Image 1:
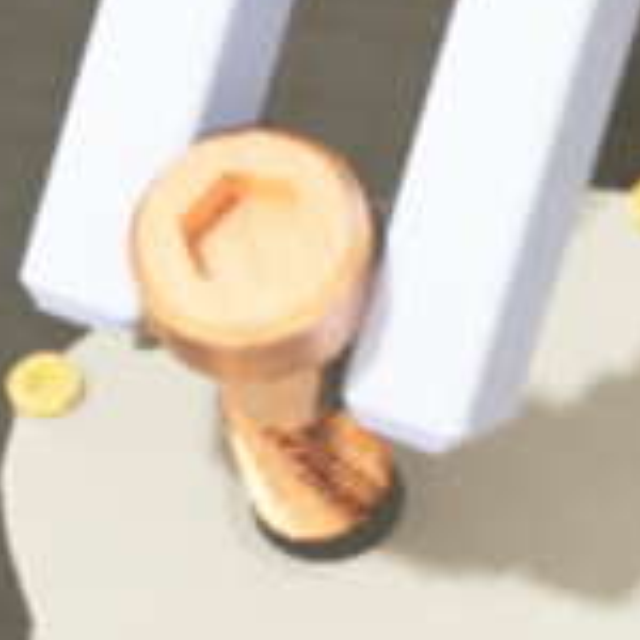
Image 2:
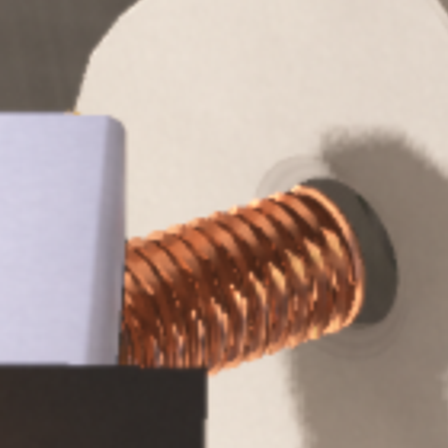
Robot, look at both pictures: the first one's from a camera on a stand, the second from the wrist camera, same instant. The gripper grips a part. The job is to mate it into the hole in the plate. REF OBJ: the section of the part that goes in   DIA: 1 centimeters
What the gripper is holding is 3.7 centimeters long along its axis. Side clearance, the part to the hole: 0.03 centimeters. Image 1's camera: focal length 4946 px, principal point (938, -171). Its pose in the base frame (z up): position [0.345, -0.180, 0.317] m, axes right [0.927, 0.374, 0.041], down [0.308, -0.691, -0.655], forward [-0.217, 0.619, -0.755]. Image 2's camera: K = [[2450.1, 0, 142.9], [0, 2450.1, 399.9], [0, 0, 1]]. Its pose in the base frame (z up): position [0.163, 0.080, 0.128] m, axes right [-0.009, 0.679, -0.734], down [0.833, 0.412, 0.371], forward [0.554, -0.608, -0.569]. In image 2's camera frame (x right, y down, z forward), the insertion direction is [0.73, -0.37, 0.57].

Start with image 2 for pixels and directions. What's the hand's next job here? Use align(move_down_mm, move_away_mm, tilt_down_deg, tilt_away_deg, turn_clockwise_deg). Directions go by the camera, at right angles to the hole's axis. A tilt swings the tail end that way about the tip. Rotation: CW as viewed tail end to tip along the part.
align(0.3, 0.8, 6, -7, 0)

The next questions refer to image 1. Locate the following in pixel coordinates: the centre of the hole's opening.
(327, 491)

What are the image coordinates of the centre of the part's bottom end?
(320, 475)

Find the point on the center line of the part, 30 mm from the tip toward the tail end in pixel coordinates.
(260, 281)

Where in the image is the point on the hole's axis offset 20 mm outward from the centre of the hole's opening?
(312, 325)

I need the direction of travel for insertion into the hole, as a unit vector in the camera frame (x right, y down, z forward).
[-0.04, 0.65, 0.75]

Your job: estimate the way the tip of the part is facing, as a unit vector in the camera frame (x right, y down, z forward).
[0.02, 0.53, 0.85]

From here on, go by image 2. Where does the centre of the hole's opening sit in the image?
(327, 259)

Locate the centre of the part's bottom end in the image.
(323, 256)

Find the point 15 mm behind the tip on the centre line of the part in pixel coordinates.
(131, 320)

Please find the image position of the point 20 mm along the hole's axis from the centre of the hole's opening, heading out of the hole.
(102, 369)

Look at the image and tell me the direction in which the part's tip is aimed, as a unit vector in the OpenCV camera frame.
[0.84, -0.30, 0.46]

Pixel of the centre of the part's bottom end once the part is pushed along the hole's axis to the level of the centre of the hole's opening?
(333, 251)

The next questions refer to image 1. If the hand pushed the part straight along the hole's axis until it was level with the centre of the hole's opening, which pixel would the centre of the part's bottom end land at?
(321, 482)
